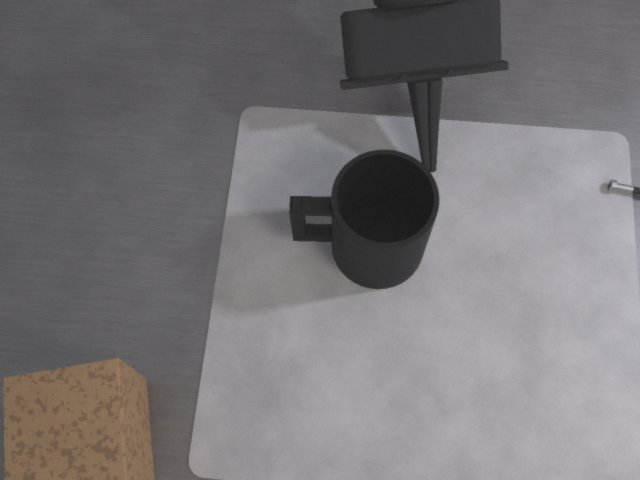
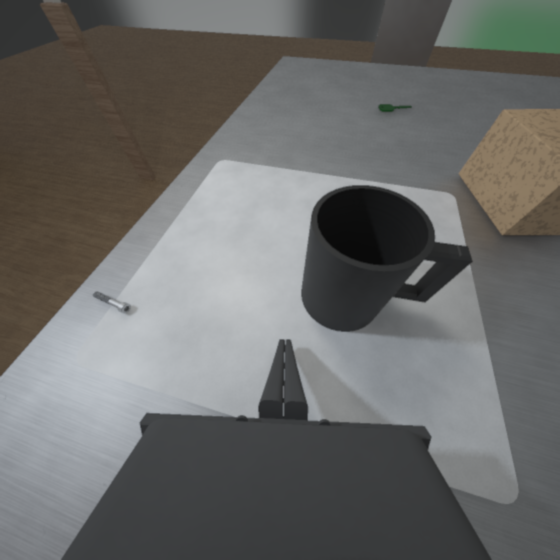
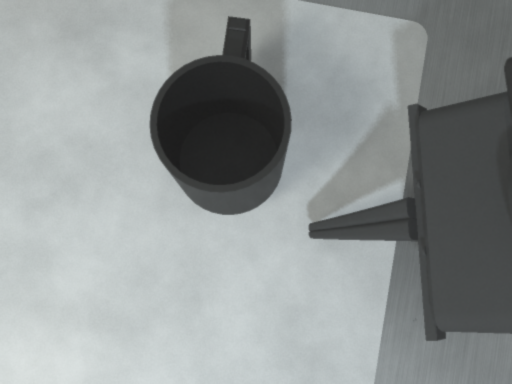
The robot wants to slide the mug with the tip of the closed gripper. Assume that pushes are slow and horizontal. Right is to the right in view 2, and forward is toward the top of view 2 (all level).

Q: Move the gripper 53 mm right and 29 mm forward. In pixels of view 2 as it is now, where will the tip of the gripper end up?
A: (351, 307)

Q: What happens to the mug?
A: It slides, and turns counterclockwise by about 20° (seen from above).

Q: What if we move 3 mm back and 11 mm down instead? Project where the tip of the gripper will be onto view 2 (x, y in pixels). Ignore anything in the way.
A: (285, 351)

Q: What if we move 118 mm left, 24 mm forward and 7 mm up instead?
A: (132, 310)
